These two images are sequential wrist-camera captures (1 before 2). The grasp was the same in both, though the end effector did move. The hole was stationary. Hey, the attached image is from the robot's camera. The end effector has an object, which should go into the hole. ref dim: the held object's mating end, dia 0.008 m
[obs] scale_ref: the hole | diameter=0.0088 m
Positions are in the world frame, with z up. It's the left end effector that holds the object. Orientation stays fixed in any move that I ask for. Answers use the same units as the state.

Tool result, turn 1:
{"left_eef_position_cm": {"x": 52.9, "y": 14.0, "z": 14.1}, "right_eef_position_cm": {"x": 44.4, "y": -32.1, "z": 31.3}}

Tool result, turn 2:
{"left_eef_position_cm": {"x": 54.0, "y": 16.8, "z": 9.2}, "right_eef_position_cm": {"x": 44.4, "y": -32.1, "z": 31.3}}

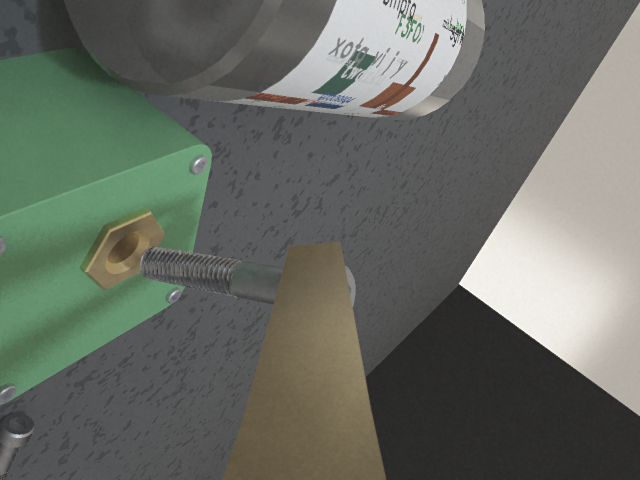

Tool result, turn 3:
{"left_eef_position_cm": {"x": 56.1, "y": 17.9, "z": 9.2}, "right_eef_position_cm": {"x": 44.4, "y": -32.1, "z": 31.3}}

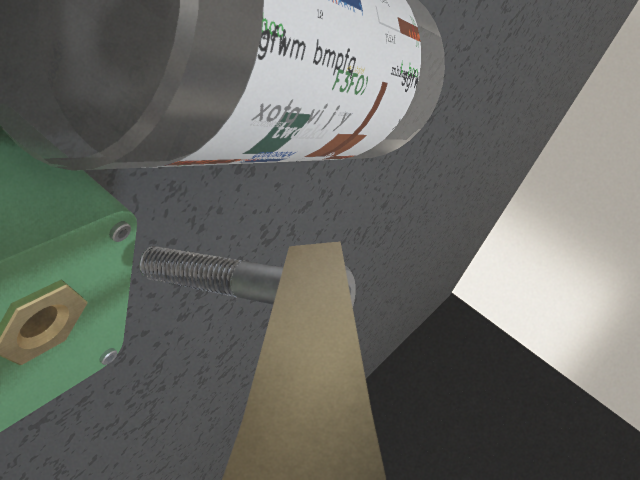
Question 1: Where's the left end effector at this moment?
{"x": 56.1, "y": 17.9, "z": 9.2}
